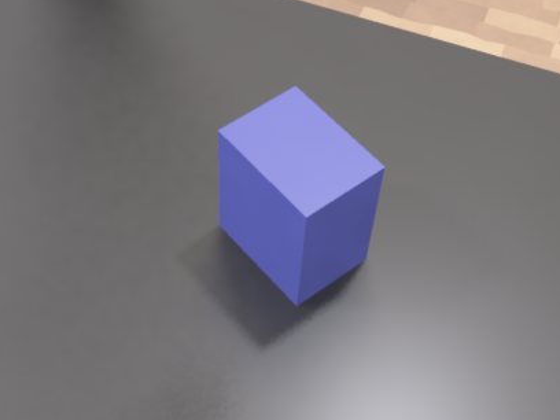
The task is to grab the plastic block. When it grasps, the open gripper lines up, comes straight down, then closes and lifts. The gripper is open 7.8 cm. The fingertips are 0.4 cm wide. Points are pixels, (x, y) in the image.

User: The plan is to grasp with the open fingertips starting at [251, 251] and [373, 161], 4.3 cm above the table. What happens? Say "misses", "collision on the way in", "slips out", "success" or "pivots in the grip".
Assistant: success
